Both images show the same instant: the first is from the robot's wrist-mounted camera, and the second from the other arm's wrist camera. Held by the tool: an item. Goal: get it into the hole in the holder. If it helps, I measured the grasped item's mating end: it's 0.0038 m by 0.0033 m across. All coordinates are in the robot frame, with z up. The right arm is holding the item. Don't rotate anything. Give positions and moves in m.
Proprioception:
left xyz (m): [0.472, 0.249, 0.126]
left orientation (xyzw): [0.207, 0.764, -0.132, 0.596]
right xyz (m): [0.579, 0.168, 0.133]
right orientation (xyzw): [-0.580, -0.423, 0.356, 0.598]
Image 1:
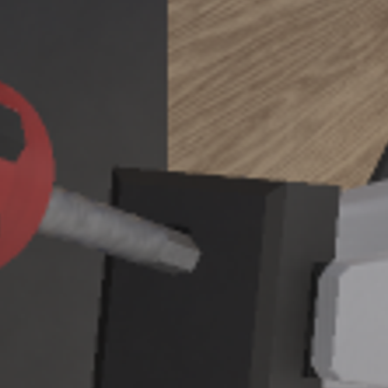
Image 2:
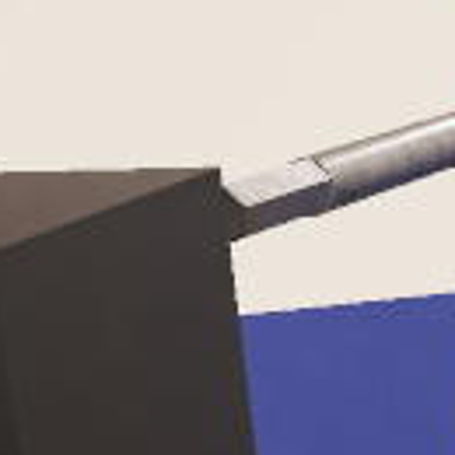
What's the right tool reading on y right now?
0.168 m
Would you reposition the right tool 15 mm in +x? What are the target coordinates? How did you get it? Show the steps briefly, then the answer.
Now at [0.579, 0.168, 0.133]
Move by [0.015, 0.000, 0.000]
x: 0.579 + 0.015 = 0.594
y: 0.168 + 0.000 = 0.168
z: 0.133 + 0.000 = 0.133
So: [0.594, 0.168, 0.133]
